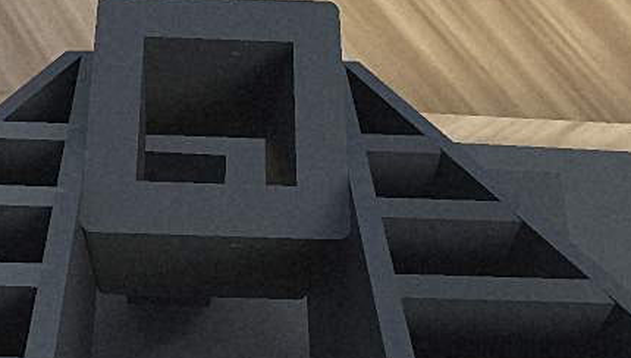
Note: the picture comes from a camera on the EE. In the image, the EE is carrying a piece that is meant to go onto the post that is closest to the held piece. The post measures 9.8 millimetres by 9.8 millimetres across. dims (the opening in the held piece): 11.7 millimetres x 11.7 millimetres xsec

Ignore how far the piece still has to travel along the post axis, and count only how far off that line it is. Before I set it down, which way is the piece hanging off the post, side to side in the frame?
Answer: Right
